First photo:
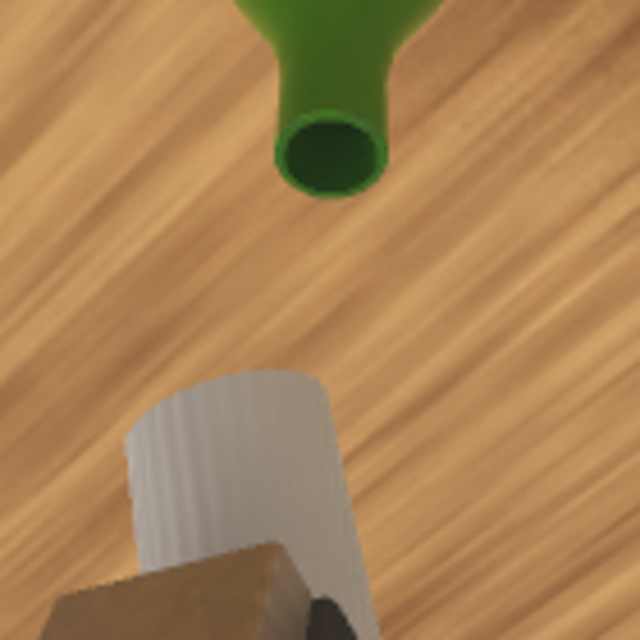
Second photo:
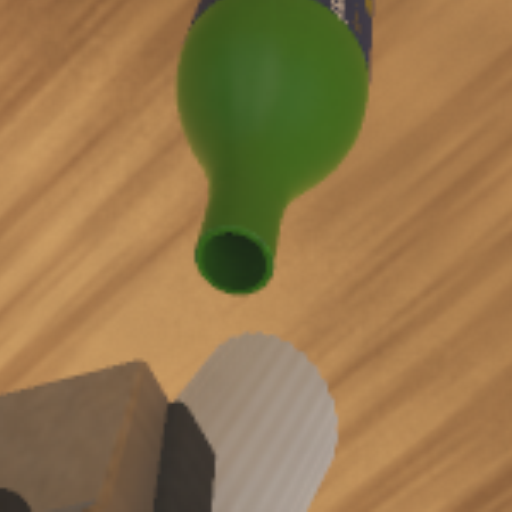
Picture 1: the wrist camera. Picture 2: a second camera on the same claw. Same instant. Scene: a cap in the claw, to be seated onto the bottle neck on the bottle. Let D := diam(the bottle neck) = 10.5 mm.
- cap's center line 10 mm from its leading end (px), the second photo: (231, 466)
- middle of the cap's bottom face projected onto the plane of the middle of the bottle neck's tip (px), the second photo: (290, 247)
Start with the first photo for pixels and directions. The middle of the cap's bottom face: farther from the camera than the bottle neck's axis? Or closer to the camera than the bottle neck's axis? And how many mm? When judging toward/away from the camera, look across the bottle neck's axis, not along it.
3.9 mm farther
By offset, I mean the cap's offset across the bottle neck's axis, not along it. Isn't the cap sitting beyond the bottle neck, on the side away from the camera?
Yes
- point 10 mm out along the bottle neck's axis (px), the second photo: (220, 322)
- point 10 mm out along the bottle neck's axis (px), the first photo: (328, 244)
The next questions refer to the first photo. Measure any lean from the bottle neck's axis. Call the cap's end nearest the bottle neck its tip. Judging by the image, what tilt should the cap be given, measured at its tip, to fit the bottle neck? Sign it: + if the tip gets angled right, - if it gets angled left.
15.4°
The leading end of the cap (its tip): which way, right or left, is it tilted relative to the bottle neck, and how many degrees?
Left, 15.4°
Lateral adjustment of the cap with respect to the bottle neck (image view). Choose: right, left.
Right
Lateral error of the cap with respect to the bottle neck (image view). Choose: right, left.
Left
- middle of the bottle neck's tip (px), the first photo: (331, 157)
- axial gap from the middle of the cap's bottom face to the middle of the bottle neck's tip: 23.8 mm
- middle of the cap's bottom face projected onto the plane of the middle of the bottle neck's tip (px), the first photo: (252, 185)
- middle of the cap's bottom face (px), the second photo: (267, 410)
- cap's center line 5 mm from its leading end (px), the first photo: (239, 490)
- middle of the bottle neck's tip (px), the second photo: (233, 261)
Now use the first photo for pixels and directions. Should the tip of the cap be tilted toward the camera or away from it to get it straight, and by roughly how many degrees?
Away from the camera, 15.0°
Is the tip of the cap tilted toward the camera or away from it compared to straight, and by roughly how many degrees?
Toward the camera, 15.0°
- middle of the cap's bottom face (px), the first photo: (228, 420)
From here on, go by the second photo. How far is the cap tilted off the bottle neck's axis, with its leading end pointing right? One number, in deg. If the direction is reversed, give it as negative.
16.0
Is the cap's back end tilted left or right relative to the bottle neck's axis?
left
